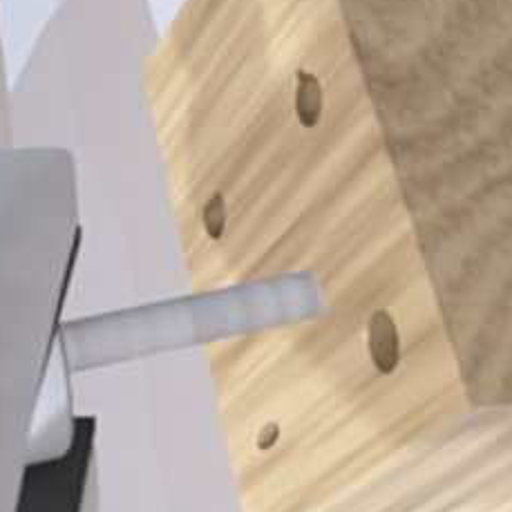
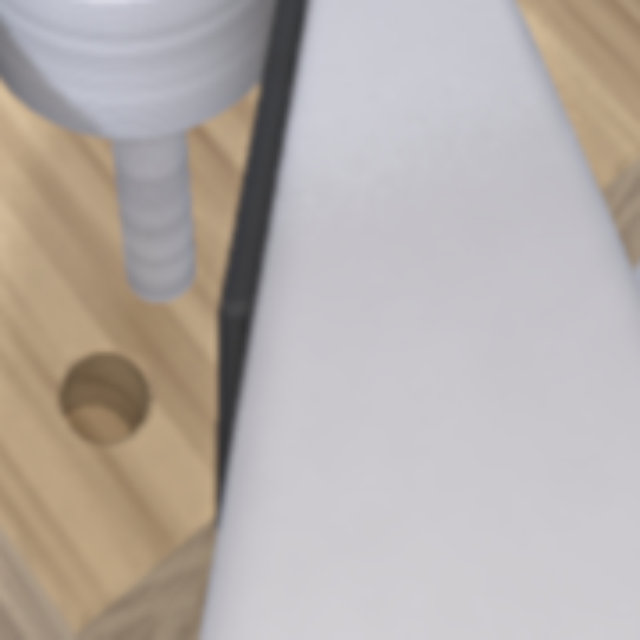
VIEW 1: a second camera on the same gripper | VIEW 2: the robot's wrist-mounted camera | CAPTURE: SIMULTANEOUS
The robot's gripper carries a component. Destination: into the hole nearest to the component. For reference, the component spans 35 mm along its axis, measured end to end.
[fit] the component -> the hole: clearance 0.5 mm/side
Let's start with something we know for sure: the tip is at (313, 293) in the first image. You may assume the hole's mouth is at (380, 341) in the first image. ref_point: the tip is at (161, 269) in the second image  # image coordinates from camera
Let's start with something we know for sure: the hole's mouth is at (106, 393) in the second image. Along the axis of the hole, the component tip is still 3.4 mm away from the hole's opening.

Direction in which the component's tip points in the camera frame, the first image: [0.95, -0.12, 0.29]
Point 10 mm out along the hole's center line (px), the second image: (127, 308)
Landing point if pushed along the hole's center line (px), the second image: (153, 297)
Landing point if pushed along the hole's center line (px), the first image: (347, 291)
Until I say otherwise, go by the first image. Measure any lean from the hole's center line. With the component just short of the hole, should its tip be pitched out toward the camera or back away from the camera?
Back away from the camera
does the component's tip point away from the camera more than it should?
no
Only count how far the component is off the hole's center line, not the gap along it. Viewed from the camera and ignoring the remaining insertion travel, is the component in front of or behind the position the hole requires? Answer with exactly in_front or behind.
behind
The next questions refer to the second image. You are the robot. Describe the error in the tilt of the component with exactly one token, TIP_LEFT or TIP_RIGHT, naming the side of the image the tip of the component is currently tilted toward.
TIP_RIGHT
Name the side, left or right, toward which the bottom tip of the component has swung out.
right
